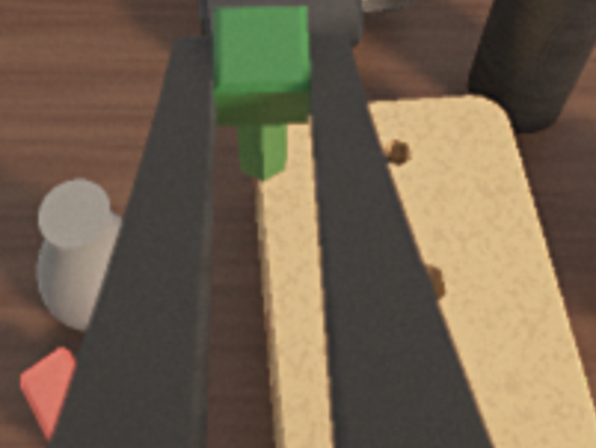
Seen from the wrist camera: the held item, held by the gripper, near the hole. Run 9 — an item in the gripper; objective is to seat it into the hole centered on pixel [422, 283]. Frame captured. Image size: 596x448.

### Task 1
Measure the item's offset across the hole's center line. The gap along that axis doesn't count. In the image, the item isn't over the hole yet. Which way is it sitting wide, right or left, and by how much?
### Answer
Left, 33.6 mm
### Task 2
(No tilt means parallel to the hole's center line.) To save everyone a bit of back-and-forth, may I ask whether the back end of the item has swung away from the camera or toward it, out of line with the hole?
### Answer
Toward
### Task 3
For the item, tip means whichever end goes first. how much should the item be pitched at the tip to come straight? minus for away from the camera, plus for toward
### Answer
+7°
